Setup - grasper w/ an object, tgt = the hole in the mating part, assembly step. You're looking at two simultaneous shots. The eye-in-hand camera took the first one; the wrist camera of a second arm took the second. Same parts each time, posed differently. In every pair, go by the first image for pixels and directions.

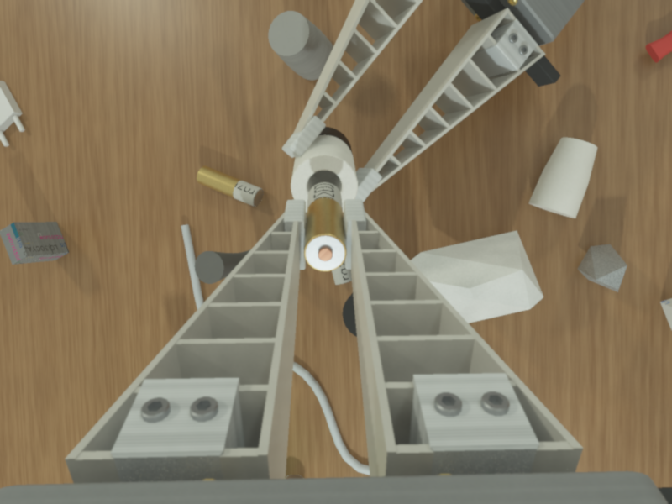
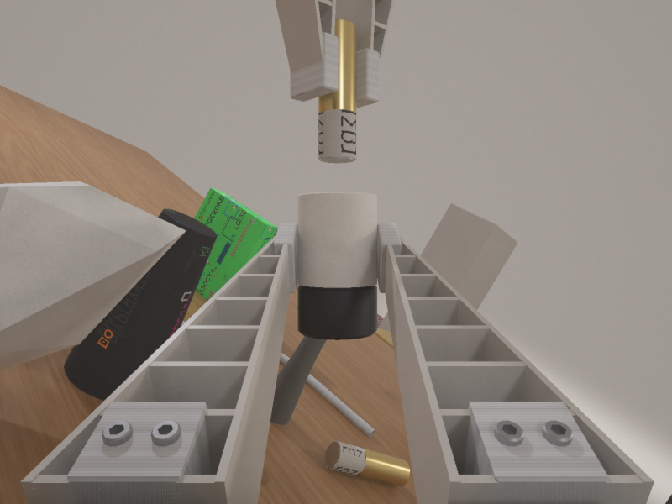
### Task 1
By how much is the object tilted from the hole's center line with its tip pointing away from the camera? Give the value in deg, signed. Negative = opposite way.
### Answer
0
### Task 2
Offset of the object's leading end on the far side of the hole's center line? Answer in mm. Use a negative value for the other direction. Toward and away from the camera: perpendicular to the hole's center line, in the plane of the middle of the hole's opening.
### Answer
0.0
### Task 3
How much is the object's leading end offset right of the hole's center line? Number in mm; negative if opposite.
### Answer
0.0

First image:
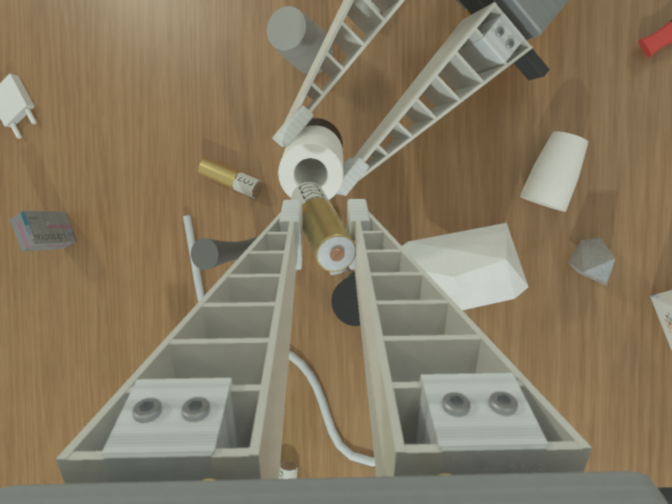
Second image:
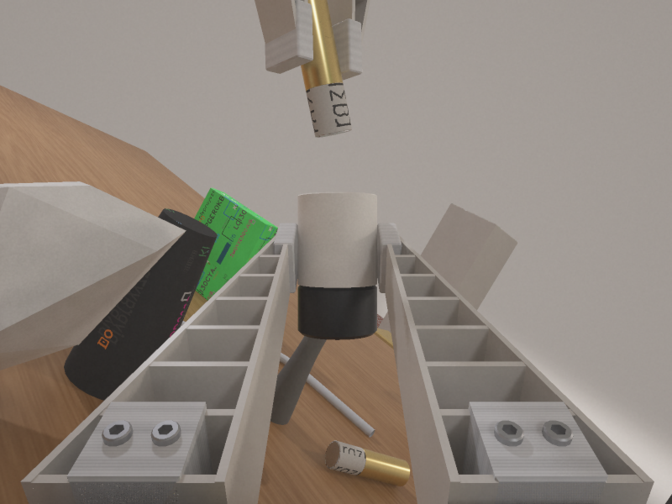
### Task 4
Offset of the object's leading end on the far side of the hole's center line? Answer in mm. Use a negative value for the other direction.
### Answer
2.1

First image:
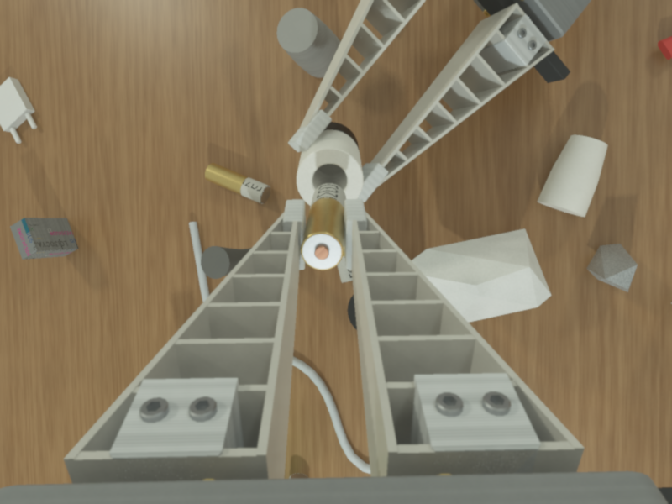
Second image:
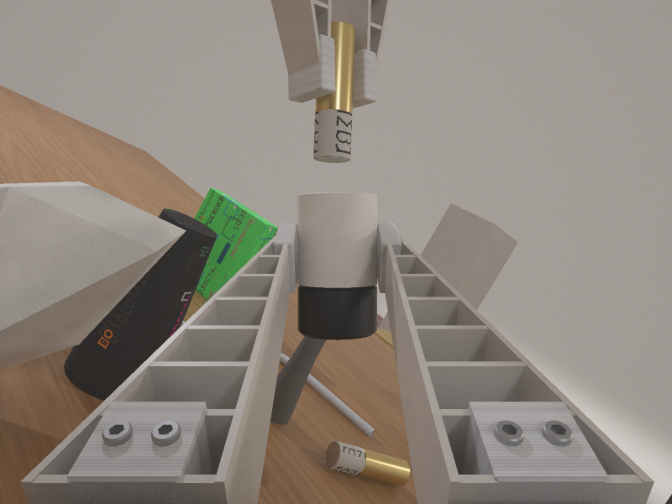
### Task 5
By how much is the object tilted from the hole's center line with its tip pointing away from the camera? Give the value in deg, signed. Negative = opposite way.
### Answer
1
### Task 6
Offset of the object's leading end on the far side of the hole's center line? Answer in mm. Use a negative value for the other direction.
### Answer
3.2
